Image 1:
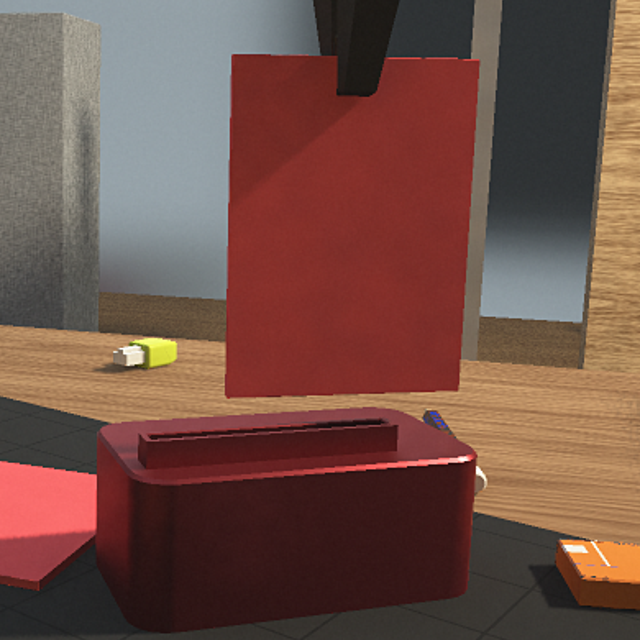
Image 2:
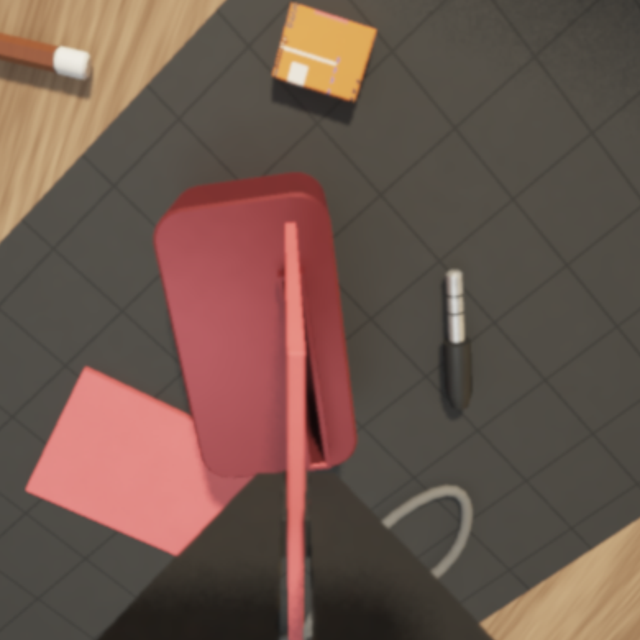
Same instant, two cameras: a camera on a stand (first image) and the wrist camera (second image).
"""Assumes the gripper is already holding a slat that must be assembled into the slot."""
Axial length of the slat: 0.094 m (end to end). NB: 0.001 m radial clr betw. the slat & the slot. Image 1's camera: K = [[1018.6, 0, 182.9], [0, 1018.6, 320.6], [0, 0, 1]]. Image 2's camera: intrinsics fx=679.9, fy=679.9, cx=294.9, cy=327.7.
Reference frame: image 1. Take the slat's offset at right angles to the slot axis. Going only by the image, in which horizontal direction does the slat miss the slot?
Rightward
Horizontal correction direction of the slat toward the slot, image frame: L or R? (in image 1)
L
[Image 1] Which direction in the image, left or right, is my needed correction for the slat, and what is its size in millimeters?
Left, 19.9 mm
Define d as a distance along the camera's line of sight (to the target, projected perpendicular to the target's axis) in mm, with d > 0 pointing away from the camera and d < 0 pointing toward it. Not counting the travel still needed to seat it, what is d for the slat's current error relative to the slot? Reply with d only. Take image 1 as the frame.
11.2
